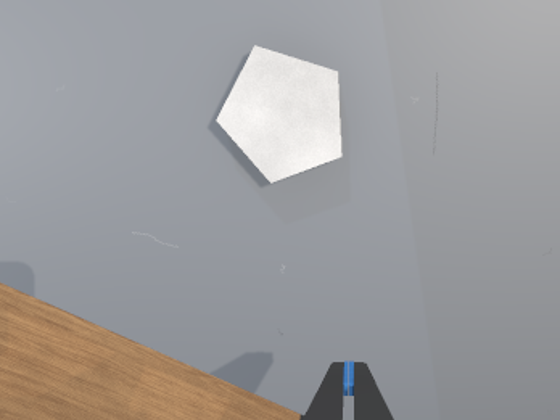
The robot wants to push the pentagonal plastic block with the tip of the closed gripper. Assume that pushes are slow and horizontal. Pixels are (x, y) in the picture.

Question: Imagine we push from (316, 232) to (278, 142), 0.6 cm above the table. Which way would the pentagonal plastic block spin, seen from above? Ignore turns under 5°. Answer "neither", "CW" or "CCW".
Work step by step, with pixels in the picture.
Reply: In the picture, it goes mostly up.
The center of mass is at (286, 116).
The push's line passes left of the center of mass.
Pushing up, left of the center of mass, turns it clockwise.
Answer: CW
